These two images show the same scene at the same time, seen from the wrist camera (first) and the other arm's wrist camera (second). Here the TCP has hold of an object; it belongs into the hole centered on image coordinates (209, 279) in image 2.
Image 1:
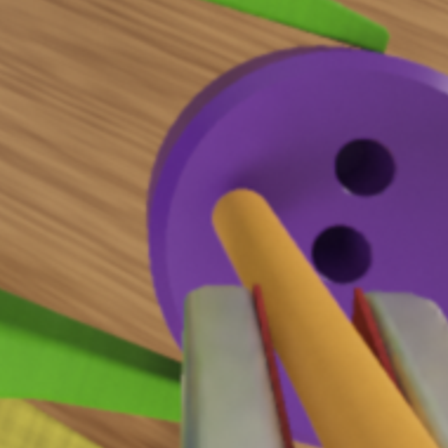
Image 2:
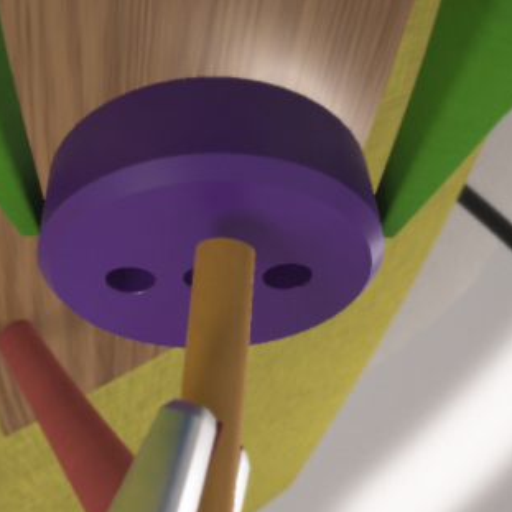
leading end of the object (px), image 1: [241, 217]
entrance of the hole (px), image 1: [341, 255]
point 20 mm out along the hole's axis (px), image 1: [393, 315]
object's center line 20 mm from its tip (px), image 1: [289, 299]
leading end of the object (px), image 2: [225, 251]
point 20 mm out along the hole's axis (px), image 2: [212, 410]
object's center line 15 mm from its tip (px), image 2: [214, 371]
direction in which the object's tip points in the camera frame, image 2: [0.11, -0.94, 0.33]
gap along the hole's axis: 4 mm
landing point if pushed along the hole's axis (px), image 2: [223, 222]
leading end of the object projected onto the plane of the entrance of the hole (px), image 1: [236, 208]

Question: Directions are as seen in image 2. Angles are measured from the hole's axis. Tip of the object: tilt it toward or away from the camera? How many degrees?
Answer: Away, 8°

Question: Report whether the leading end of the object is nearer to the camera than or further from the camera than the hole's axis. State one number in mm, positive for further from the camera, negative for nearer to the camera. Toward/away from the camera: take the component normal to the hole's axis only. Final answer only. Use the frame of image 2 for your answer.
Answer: -14

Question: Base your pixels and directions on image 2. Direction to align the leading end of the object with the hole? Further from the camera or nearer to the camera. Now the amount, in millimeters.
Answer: 14 mm further

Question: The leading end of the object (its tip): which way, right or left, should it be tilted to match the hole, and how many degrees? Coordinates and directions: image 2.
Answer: Left, 7°

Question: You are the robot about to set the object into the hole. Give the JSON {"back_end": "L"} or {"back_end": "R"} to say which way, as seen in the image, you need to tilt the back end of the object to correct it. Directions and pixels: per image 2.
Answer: {"back_end": "R"}
